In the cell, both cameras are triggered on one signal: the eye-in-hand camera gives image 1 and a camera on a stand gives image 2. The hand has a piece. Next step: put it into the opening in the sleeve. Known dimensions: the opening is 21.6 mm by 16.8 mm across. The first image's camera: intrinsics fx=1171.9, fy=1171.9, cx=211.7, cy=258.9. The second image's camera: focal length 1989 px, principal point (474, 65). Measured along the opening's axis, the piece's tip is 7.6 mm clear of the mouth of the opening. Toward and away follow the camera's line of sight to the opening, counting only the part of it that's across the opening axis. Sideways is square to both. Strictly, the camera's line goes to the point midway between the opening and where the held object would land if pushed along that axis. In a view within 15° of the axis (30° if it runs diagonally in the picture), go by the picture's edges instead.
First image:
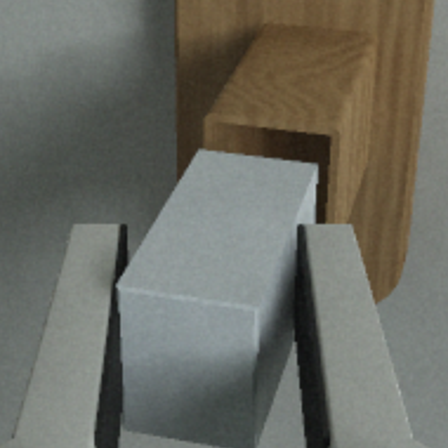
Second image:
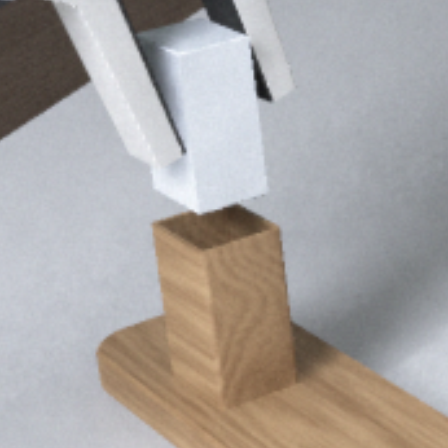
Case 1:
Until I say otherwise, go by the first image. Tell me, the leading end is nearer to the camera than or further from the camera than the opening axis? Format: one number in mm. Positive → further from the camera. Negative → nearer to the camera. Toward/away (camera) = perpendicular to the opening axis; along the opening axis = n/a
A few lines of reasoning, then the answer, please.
The first image: leading end at (256, 223), opening at (268, 196)
The second image: leading end at (210, 192), opening at (215, 225)
Let g be the gap along the axis, d the offset away from the first image's camera, and s the offset to the right in the first image
s ≈ 0.0 mm
In the first image it looks 4.0 mm out along the axis: 0.52 g + 0.86 d = 4.0
In the second image it looks 7.1 mm out along the axis: 0.93 g + 0.36 d - 0.03 s = 7.1
Solving: g = 7.6 mm, d = 0.0 mm
Answer: 0.0
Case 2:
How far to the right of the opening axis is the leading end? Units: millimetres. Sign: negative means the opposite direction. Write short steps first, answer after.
Leading end at (256, 223), opening at (268, 196)
Gap along the axis ≈ 7.6 mm
Pushed straight in, it lands at (268, 197)
Its miss has a component of 0.1 px to the left
Scale that way ≈ 6.99 px/mm
Offset = 0.1 / 6.99 = 0.0 mm
Answer: 0.0
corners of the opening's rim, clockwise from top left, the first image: (212, 121), (331, 135), (323, 268), (211, 252)
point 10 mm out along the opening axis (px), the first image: (252, 231)
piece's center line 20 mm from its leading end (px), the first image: (219, 302)
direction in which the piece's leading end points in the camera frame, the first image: [0.26, -0.52, 0.82]
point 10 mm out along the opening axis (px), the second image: (209, 181)
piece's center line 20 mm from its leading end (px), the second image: (199, 103)
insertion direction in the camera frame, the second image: [0.08, 0.95, 0.30]
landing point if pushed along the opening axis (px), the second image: (215, 225)
